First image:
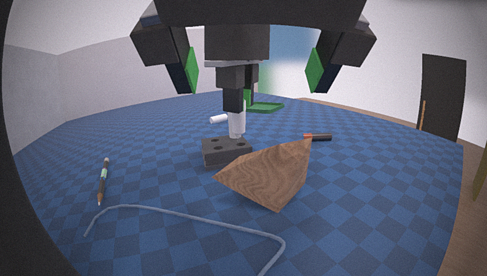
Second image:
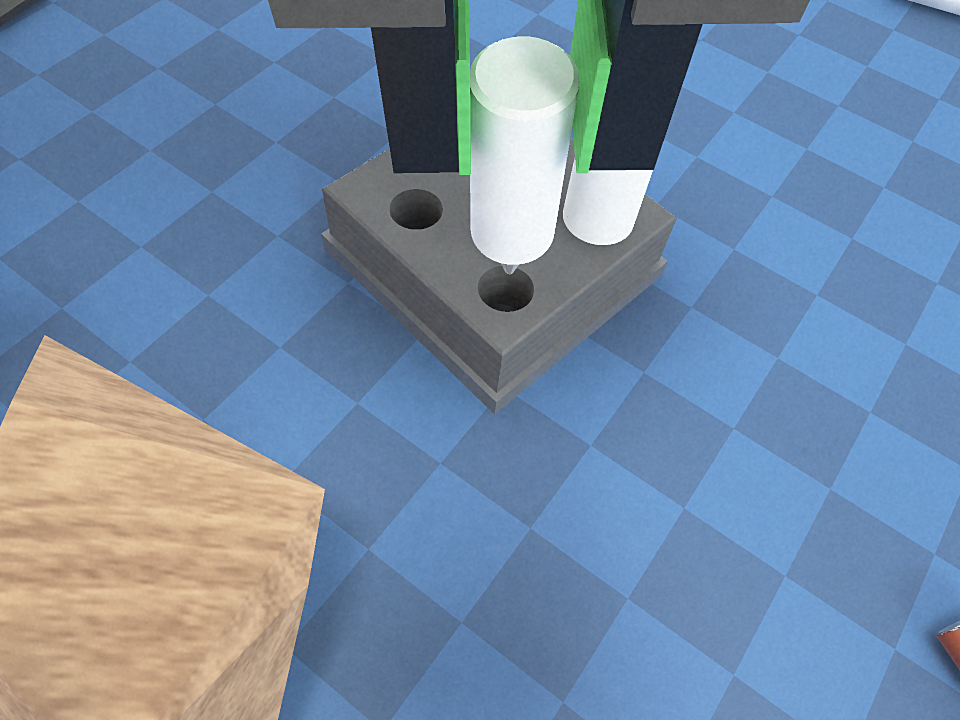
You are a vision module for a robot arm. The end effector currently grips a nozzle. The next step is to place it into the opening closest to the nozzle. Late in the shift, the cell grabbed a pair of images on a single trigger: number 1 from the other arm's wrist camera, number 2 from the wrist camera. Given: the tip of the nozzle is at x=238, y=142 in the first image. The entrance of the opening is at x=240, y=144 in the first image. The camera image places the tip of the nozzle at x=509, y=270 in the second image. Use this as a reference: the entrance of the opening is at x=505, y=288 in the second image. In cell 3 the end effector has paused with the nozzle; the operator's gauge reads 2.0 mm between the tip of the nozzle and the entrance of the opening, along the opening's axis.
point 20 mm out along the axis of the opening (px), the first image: x=239, y=129
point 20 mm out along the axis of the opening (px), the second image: x=514, y=228
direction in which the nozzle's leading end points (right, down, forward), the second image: [0.00, 0.41, 0.91]
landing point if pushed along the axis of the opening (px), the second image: x=508, y=275
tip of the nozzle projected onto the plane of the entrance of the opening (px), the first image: x=238, y=143
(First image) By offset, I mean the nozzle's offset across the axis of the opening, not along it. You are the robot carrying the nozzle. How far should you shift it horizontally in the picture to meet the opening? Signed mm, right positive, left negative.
+3 mm
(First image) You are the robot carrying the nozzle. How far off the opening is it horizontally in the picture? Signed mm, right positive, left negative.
-3 mm
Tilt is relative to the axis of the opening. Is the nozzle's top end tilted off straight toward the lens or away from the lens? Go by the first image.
Toward the lens, 6 degrees.
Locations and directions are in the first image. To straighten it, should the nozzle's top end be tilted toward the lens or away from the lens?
Away from the lens, 6 degrees.
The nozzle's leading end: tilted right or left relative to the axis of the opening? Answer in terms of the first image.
left
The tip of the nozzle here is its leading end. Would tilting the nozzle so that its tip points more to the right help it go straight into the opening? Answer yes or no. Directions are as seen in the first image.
yes
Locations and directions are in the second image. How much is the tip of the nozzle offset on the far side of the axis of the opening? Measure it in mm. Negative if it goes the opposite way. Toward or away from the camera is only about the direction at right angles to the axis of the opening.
3
